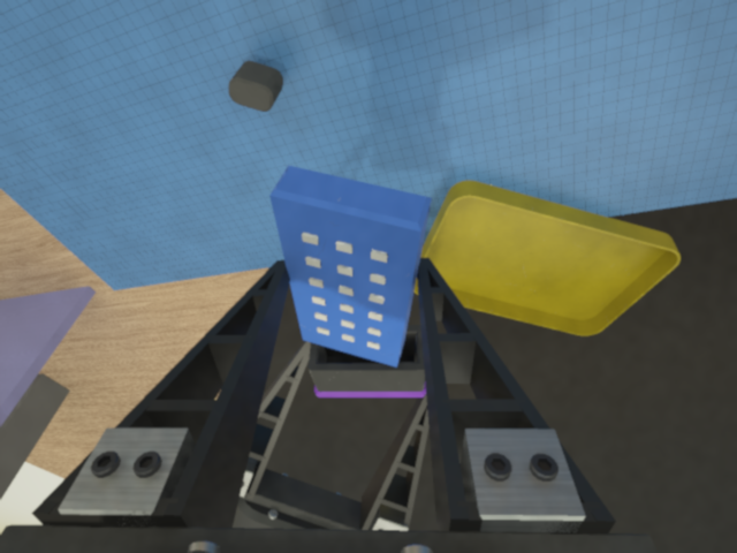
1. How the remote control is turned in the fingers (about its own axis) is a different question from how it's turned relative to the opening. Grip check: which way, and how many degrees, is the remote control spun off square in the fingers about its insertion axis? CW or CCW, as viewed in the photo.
CW 15.9°
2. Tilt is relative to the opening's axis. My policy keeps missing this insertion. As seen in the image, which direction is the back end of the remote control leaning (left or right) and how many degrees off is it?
Right, 4.1 degrees
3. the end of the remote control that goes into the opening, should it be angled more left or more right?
right
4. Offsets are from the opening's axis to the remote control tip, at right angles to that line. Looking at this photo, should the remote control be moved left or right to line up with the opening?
It should be moved right.
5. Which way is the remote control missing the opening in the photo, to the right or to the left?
It's missing it to the left.
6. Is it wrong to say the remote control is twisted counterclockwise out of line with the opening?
Yes
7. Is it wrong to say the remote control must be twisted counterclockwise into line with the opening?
No
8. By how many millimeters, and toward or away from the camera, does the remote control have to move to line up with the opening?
2 mm toward the camera.
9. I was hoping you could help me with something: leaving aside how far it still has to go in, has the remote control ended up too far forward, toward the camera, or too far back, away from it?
back
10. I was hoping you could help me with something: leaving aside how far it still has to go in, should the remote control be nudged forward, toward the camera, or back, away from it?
forward
